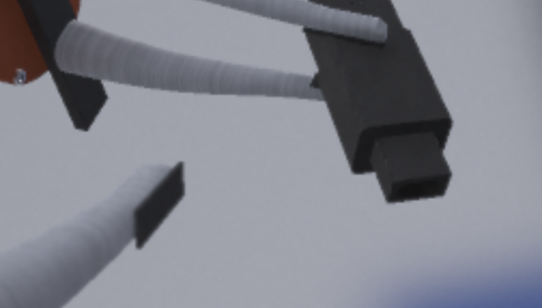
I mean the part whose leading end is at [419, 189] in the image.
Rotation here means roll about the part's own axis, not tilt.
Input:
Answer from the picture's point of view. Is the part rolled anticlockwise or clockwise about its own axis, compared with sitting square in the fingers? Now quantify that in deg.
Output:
Clockwise, 13 degrees
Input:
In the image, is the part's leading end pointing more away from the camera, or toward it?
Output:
Toward
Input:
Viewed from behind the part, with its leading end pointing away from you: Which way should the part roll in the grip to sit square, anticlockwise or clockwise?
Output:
Clockwise
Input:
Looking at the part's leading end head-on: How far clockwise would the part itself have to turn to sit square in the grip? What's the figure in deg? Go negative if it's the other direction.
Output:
-13
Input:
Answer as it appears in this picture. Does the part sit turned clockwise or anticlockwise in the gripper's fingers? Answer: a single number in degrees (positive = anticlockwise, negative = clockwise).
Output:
-13
